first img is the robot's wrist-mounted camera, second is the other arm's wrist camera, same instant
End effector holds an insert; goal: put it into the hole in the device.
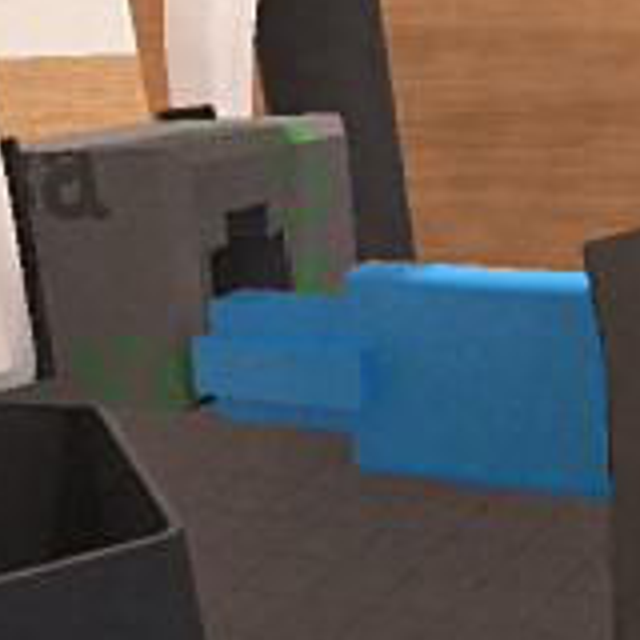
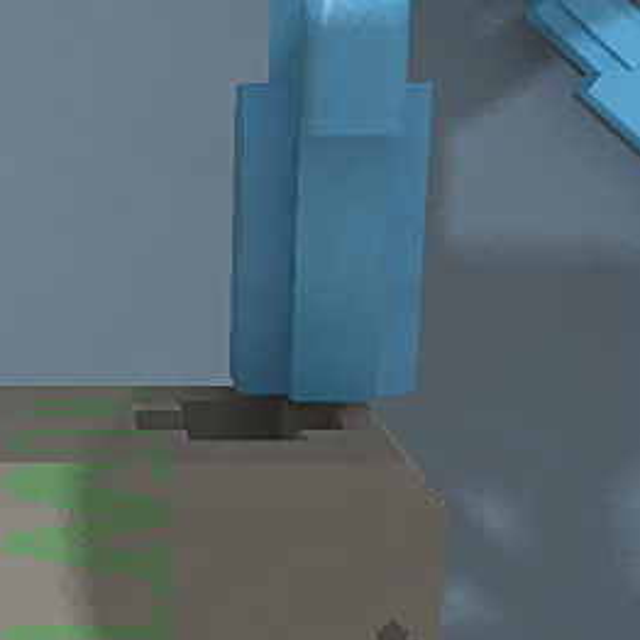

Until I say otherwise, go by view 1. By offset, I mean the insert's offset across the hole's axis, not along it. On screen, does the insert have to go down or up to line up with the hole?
Up
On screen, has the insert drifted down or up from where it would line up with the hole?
Down
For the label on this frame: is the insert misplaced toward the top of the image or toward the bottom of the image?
Bottom
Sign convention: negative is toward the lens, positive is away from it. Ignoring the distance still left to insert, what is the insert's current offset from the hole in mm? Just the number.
-4.3
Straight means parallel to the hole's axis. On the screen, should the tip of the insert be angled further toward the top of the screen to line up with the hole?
No
